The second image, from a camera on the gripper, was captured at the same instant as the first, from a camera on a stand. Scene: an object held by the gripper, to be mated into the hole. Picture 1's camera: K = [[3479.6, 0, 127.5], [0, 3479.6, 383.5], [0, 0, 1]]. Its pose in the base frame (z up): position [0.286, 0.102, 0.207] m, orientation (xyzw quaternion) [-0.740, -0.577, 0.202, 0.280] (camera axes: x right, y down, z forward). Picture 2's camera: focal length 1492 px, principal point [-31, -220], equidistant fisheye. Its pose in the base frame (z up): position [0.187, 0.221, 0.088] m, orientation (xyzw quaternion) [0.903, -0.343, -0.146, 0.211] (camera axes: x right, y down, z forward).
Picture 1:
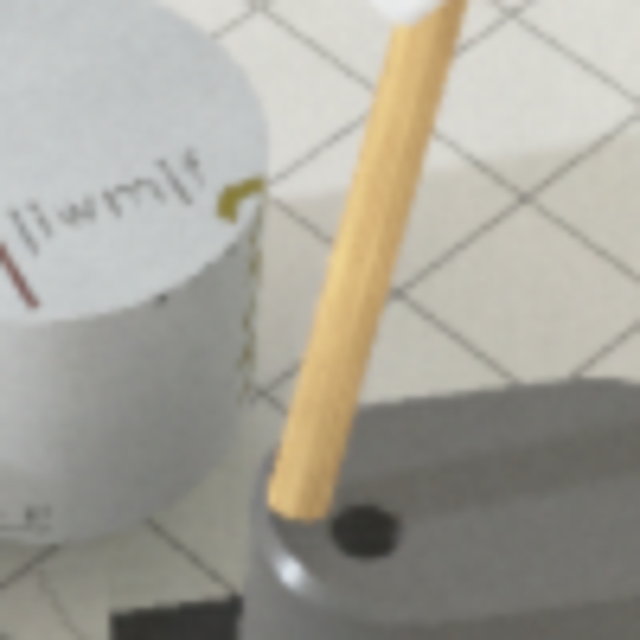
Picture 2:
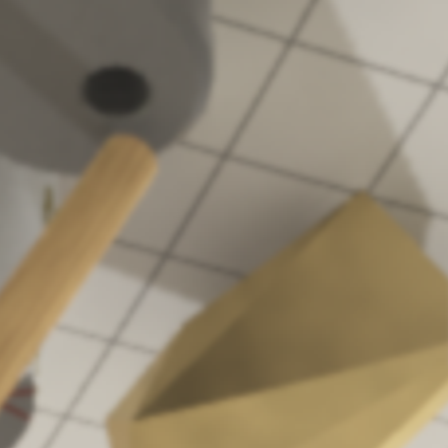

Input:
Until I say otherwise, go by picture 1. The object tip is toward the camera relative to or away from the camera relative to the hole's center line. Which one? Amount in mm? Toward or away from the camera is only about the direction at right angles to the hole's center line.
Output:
0.5 mm away
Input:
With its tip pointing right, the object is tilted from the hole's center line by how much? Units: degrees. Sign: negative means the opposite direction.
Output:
-8
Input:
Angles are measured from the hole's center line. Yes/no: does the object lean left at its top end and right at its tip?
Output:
no
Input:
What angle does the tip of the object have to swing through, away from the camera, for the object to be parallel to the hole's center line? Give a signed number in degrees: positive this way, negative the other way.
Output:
+21
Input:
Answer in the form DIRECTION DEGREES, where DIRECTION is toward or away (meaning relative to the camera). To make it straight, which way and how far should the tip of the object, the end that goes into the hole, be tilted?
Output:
away 21
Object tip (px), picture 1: [297, 503]
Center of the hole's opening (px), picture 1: [366, 529]
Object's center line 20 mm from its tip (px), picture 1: [359, 274]
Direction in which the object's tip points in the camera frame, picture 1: [-0.20, 0.85, 0.49]
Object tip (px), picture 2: [130, 158]
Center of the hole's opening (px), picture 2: [116, 94]
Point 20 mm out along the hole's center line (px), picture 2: [102, 286]
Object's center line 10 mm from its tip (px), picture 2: [75, 239]
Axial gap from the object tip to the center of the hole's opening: 1.6 mm
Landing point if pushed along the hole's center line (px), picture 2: [131, 144]
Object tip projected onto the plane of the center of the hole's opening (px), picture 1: [296, 516]
